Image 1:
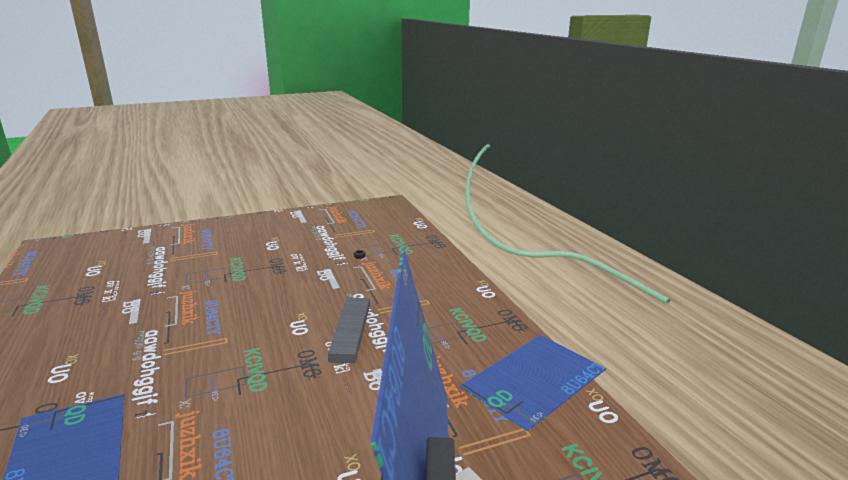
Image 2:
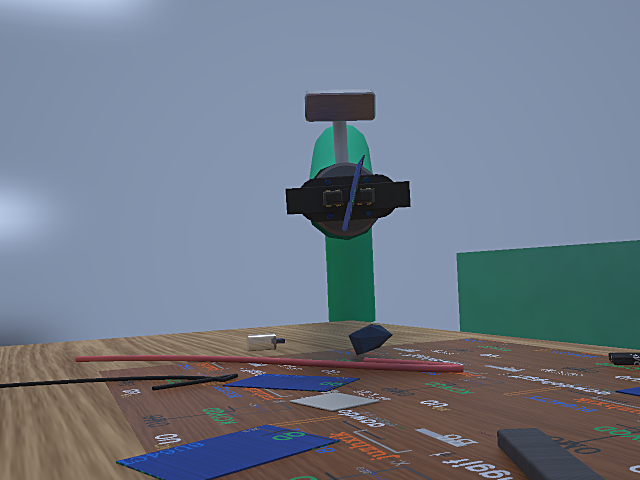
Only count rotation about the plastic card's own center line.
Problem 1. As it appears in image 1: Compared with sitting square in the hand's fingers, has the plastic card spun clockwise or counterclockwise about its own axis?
Counterclockwise
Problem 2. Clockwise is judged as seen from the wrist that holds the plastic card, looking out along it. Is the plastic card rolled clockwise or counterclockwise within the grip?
Counterclockwise
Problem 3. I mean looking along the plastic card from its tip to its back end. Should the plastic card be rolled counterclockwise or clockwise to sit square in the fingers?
Counterclockwise
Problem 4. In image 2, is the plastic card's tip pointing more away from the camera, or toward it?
Toward
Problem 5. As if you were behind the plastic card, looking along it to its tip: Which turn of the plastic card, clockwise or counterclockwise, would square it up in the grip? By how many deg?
16 degrees clockwise
